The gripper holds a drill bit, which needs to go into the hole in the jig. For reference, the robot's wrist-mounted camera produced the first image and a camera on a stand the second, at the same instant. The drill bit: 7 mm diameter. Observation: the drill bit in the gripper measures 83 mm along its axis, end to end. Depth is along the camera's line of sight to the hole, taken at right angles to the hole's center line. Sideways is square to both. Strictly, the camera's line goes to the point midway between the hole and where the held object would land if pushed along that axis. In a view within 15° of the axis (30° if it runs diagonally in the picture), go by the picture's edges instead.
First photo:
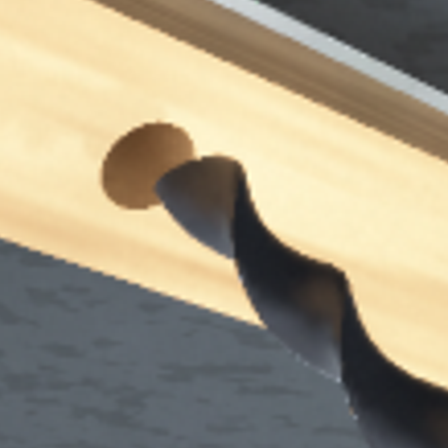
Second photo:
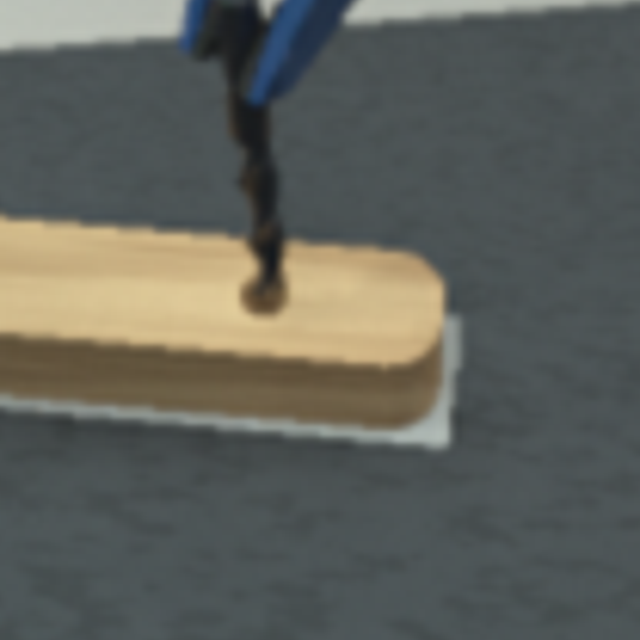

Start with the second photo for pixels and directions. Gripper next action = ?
Move the drill bit 0.8 mm to the left and 3.3 mm further from the camera. Then guide it straight in.
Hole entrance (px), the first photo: (148, 166)
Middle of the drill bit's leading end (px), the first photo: (193, 175)
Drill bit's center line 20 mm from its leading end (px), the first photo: (306, 301)
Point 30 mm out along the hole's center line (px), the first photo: (304, 356)
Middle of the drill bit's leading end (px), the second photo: (268, 287)
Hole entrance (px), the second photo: (264, 295)
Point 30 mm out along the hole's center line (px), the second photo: (257, 195)
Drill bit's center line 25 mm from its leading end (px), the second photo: (259, 204)
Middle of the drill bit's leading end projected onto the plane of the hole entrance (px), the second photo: (270, 312)
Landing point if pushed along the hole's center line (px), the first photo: (156, 130)
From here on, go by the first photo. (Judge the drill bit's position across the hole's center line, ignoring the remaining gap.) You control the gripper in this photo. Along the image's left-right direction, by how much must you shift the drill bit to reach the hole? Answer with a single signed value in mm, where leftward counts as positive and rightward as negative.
+2.3 mm
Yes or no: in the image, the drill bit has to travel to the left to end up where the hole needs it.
Yes
